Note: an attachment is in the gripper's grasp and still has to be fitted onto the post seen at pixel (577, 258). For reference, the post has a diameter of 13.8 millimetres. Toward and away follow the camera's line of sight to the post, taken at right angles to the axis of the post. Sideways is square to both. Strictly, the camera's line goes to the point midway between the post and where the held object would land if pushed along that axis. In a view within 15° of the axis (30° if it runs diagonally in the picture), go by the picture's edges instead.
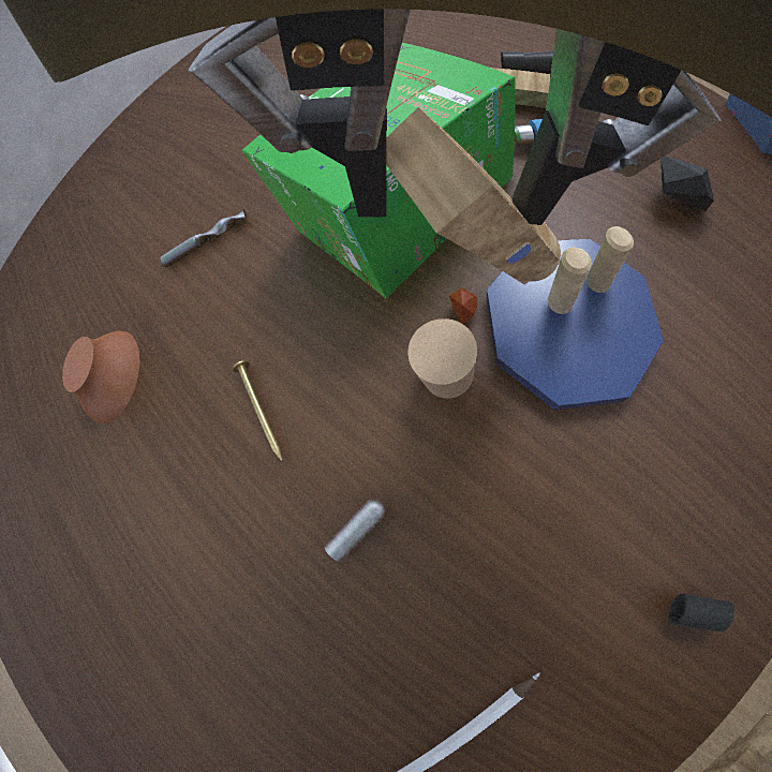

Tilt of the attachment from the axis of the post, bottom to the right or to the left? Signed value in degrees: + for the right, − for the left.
15

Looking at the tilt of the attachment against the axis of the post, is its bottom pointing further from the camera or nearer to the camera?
Further

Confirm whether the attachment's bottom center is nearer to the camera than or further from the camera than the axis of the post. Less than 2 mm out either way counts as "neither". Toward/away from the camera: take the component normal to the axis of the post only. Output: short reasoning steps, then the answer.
Bottom at [532, 253], post at [577, 258]
Gap along the axis ≈ 5.7 mm
Pushed straight on, it lands at [531, 260]
Its miss has a component of 17.0 px nearer to the camera
Scale that way ≈ 1.9 px/mm
Offset = 17.0 / 1.9 = 8.9 mm
Answer: Nearer

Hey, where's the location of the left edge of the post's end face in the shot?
[566, 254]

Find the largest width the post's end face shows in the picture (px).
24 px

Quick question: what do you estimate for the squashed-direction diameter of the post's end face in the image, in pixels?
19 px

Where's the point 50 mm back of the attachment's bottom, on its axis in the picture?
[488, 213]

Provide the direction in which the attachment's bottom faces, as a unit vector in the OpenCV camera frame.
[0.59, -0.05, 0.81]

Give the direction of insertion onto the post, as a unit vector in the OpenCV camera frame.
[0.22, 0.25, 0.94]

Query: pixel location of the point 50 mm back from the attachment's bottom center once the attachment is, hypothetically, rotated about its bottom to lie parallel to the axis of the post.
[547, 167]
